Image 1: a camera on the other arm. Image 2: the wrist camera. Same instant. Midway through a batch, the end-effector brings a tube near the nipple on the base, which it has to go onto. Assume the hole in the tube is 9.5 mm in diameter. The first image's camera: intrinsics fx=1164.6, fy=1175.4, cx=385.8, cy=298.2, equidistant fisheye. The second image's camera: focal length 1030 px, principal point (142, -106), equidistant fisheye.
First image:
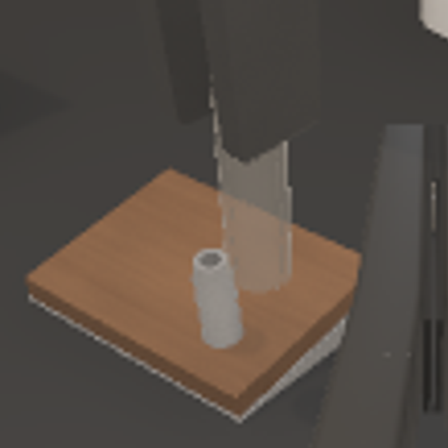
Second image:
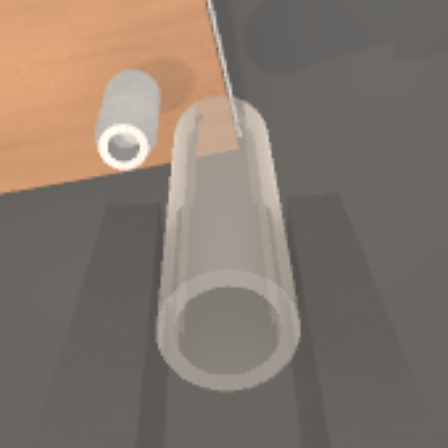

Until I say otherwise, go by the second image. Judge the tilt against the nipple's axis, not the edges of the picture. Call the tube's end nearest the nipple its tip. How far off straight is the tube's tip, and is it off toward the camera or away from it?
3°, away from the camera
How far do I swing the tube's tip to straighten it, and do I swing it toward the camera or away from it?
3°, toward the camera
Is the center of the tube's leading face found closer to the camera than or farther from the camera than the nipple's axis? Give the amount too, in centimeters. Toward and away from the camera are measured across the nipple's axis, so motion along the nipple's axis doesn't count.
0.37 cm closer
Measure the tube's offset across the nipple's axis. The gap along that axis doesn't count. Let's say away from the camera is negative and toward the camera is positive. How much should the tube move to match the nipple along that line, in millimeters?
-3.7 mm
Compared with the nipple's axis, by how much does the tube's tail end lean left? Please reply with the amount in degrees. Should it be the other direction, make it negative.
1
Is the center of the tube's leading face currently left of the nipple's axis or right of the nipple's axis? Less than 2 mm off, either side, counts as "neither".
Right
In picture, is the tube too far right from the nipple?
Yes
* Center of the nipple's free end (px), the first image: (210, 259)
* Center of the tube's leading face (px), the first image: (259, 271)
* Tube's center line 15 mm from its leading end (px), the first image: (255, 208)
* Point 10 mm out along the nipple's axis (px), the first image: (204, 220)
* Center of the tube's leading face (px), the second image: (221, 139)
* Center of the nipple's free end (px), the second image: (123, 147)
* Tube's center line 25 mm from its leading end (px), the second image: (224, 212)
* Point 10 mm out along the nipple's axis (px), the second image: (118, 176)
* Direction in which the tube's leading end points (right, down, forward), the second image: [0.06, -0.10, 0.99]
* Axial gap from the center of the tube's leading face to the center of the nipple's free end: 0.36 cm
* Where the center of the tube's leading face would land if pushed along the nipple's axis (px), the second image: (220, 129)
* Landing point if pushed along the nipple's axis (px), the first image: (261, 285)
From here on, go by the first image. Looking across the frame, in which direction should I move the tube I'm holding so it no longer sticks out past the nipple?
To the left.
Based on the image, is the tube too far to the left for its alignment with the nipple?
No
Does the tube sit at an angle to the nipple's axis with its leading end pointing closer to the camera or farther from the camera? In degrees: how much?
2° closer
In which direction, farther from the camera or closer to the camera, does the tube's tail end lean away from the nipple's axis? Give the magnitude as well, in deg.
2° farther
